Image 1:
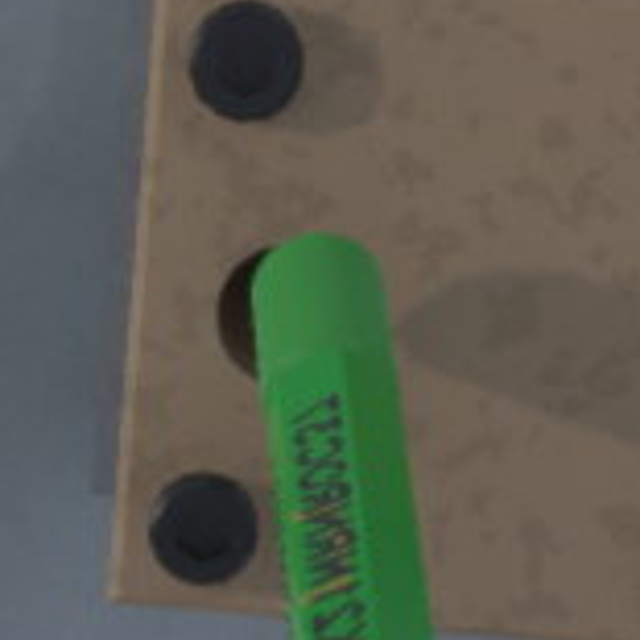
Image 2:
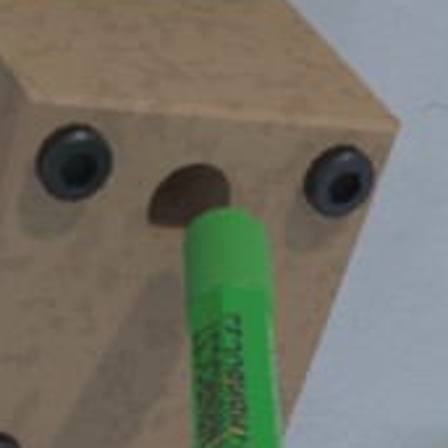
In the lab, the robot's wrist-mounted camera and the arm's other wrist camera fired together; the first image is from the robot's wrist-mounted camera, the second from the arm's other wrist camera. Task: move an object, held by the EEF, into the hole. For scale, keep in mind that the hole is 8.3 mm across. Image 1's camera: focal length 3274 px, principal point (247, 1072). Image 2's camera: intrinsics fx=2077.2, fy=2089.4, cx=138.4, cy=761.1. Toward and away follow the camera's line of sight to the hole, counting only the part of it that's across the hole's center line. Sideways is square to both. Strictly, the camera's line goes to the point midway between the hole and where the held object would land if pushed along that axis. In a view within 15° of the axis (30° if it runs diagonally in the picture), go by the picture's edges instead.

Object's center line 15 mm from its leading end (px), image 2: (231, 334)
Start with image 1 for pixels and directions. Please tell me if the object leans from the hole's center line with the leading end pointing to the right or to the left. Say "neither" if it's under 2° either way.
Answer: Left
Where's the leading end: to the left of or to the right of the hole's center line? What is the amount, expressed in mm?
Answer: 1.8 mm right
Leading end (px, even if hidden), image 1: (317, 282)
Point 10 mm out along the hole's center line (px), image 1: (288, 349)
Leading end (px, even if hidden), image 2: (224, 240)
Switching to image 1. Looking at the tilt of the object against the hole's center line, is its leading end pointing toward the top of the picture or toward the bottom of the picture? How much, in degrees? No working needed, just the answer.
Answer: 21° up
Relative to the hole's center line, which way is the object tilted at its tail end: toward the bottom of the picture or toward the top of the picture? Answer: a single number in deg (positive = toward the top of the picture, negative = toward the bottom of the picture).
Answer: -21
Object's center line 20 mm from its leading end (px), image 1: (341, 480)
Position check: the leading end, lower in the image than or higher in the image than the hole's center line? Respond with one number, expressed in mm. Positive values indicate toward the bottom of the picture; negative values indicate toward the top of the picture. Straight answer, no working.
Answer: -2.5
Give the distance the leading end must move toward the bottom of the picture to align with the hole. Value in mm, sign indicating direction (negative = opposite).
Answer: 2.5
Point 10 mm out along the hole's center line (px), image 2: (233, 263)
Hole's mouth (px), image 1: (285, 316)
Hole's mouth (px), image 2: (189, 205)
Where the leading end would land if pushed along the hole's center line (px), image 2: (210, 221)
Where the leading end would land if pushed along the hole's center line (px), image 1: (315, 273)
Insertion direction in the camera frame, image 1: [-0.01, -0.40, 0.92]
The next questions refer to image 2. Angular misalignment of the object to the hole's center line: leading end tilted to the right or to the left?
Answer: Right
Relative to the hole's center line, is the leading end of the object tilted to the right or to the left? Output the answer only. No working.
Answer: Right
